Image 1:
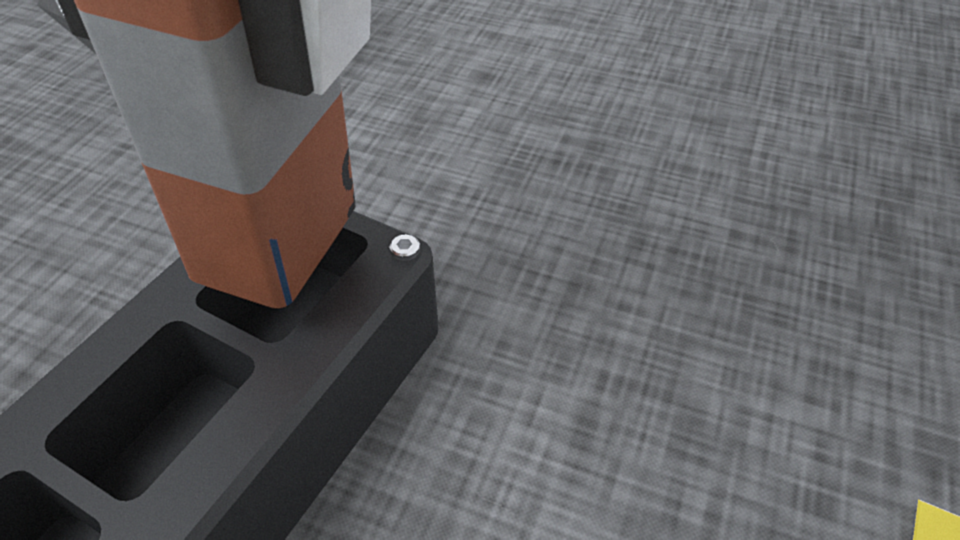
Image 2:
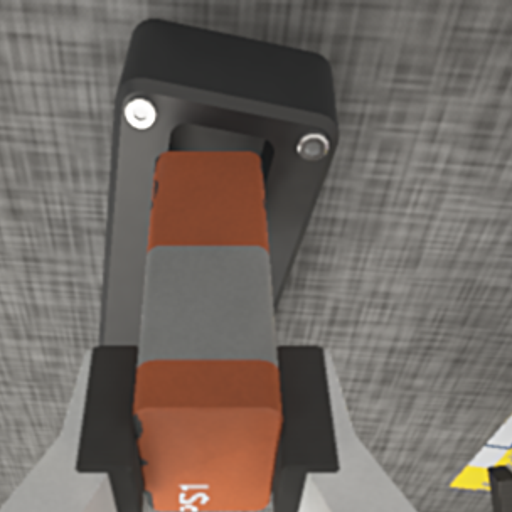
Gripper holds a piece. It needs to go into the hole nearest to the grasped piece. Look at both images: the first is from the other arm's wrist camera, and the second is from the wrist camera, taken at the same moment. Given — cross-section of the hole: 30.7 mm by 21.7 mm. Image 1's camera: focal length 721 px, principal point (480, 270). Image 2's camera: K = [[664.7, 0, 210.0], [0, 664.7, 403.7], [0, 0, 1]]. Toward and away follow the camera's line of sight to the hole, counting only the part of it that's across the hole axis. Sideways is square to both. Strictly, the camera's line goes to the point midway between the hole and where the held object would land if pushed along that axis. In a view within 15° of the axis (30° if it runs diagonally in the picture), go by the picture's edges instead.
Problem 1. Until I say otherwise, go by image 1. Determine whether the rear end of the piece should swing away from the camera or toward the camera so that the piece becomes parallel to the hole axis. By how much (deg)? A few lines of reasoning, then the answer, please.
If it were straight, the piece would be seen about 46° from end-on
It's seen about 44° from end-on
Its rear end leans 46 - 44 = 2° toward the camera, so its leading end points away from the camera
Answer: Away, 2°

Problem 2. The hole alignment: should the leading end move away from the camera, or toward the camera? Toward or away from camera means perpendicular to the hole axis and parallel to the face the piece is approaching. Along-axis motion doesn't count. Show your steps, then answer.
Image 1: leading end at (276, 238), hole at (284, 270)
Image 2: leading end at (208, 214), hole at (211, 194)
Let g be the gap along the axis, d the offset away from image 1's camera, and s the offset to the right in image 1
s ≈ 0.4 mm
In image 1 it looks 6.2 mm out along the axis: 0.69 g + 0.73 d = 6.2
In image 2 it looks 4.1 mm out along the axis: 0.59 g - 0.56 d - 0.58 s = 4.1
Solving: g = 8.1 mm, d = 0.8 mm
Answer: Toward

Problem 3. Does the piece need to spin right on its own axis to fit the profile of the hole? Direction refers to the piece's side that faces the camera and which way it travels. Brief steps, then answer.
Across its leading end, its midline runs from (229, 224) to (324, 253)
Matched to the hole, that would run from (235, 218) to (318, 259)
So it's rolled about 10° right
Answer: No

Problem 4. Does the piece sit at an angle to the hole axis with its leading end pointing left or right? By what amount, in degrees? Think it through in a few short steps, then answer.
Leading end at (276, 238)
30 mm back along its center line: (243, 110)
If it were straight, that would be at (234, 108)
The difference has a component of 8.0 px right
At about 6.51 px/mm, that's 8.0 / 6.51 = 1.2 mm
Its rear end leans asin(1.2 / 30) = 2° that way, so its leading end points left
Answer: Left, 2°

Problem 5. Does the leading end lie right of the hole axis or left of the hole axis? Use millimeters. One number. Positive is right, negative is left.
+0.4
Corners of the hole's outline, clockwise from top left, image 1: (188, 302), (291, 204), (374, 240), (276, 348)
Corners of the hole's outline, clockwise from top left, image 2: (172, 120), (278, 141), (244, 255), (154, 239)
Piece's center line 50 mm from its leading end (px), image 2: (207, 405)
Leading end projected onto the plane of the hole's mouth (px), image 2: (210, 190)
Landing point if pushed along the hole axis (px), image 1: (285, 266)

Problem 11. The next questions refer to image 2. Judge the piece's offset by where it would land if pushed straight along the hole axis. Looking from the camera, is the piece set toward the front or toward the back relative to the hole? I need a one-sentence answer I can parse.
It is set toward the front.

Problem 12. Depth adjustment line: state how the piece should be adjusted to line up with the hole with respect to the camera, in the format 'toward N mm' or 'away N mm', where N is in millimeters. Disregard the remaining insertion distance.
away 0.9 mm
